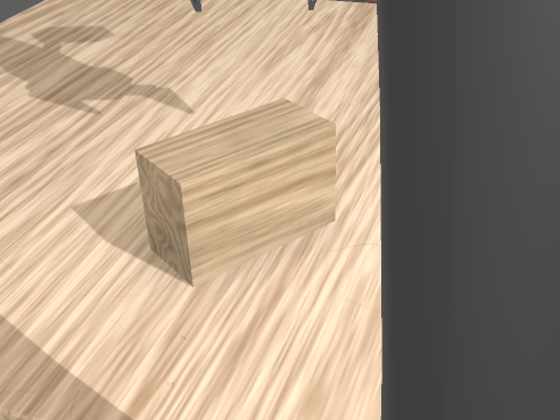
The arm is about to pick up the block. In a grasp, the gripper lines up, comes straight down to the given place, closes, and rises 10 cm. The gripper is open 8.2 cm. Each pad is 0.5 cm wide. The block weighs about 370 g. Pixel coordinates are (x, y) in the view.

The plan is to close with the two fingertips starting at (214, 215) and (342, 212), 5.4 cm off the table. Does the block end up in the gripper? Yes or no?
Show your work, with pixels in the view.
Way in: a finger hits the block at (199, 176).
Answer: No
